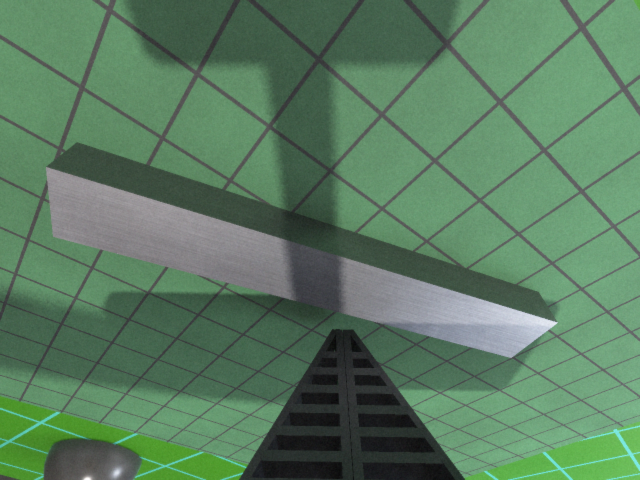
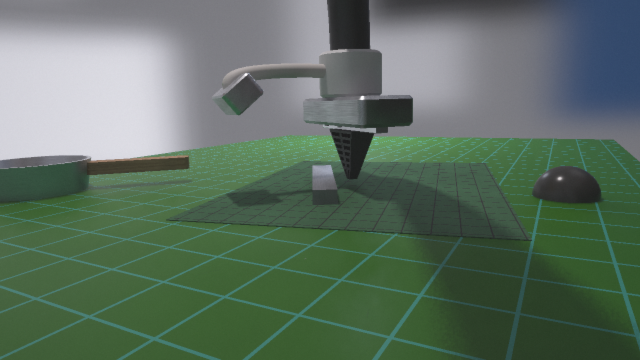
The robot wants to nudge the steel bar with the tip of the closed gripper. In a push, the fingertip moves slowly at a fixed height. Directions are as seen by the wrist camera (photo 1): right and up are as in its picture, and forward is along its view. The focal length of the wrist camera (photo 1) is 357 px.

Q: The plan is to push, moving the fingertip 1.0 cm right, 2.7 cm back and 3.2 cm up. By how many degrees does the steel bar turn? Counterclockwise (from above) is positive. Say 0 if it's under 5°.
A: 21
